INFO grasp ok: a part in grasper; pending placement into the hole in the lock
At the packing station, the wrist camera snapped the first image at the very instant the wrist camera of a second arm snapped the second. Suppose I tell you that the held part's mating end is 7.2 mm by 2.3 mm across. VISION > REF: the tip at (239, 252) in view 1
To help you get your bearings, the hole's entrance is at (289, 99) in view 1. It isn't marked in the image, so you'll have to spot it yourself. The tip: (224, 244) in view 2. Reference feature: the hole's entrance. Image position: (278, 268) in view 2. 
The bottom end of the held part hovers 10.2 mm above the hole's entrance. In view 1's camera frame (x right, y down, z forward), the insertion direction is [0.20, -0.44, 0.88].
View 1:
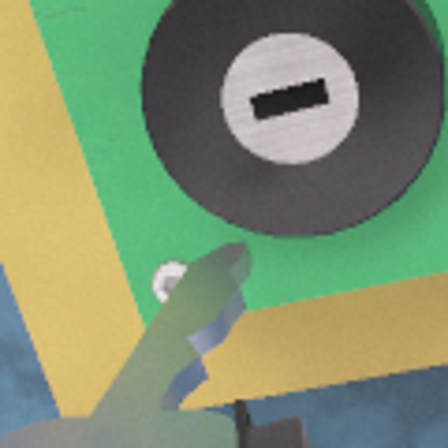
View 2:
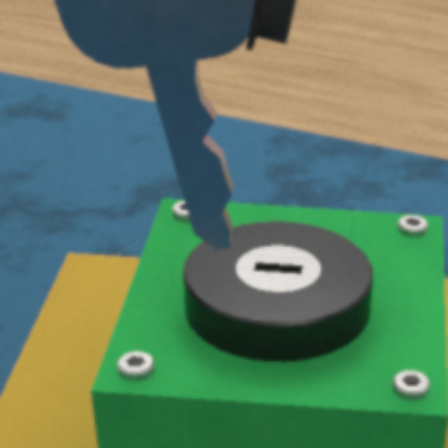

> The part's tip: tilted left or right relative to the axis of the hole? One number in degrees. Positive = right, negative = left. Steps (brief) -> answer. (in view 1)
Tip at (239, 252)
20 mm back along its center line: (167, 369)
If it were straight, that would be at (207, 353)
The difference has a component of 34.1 px left
At about 12.1 px/mm, that's 34.1 / 12.1 = 2.8 mm
Its tail end leans asin(2.8 / 20) = 8° that way, so its tip points right
So: 8
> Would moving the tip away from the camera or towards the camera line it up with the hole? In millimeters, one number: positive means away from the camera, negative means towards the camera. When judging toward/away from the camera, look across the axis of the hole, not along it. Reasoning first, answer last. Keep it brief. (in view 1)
View 1: tip at (239, 252), hole at (289, 99)
View 2: tip at (224, 244), hole at (278, 268)
Let g be the gap along the axis, d the offset away from view 1's camera, and s the offset to the right in view 1
s ≈ -0.3 mm
In view 1 it looks 15.1 mm out along the axis: 0.33 g + 0.95 d = 15.1
In view 2 it looks 3.3 mm out along the axis: 0.84 g - 0.43 d - 0.33 s = 3.3
Solving: g = 10.1 mm, d = 12.4 mm
So: -12.4
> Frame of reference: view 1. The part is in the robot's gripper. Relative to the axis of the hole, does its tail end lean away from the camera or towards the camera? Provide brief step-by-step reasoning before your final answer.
If it were straight, the part would be seen about 26° from end-on
It's seen about 35° from end-on
Its tail end leans 35 - 26 = 9° away from the camera, so its tip points towards the camera
So: away
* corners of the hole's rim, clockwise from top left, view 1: (248, 96), (323, 77), (330, 102), (256, 121)
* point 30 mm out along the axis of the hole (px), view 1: (252, 221)
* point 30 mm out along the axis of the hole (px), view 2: (280, 86)
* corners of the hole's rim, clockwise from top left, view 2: (255, 262), (303, 265), (301, 274), (253, 271)
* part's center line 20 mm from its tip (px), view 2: (190, 118)
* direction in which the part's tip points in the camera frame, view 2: [0.16, 0.75, 0.64]
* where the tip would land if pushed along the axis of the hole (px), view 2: (225, 303)
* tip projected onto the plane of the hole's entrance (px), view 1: (251, 211)
